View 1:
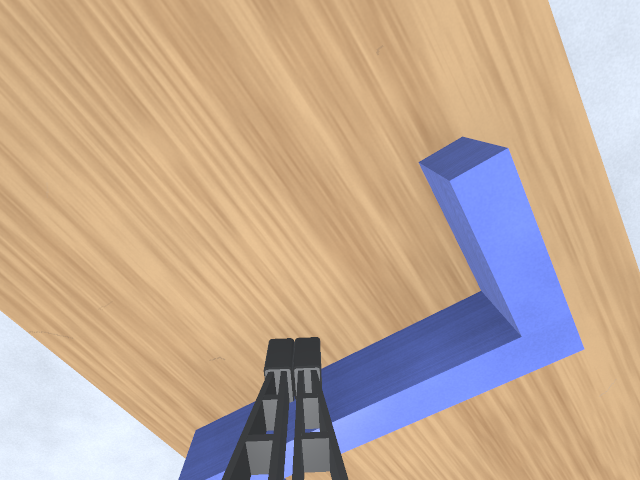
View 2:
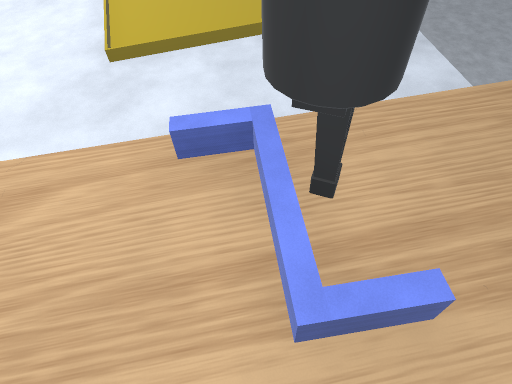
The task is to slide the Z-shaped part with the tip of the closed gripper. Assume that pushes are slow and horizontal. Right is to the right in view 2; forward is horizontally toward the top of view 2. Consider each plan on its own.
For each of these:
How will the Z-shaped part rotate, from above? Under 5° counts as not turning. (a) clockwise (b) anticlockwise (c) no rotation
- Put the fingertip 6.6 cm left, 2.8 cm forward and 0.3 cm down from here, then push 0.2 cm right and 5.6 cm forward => a
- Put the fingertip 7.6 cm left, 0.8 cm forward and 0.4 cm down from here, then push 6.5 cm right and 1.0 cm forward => a
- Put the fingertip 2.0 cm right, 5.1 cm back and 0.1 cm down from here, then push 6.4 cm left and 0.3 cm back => a
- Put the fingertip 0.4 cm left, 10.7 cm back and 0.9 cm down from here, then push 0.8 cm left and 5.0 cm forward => c
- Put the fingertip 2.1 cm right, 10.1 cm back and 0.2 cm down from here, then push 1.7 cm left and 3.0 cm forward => c
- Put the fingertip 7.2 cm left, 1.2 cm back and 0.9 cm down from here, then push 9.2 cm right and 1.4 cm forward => a
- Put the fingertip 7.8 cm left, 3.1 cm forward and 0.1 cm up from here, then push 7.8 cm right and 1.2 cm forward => a
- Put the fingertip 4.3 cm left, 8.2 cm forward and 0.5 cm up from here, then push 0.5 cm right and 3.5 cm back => c
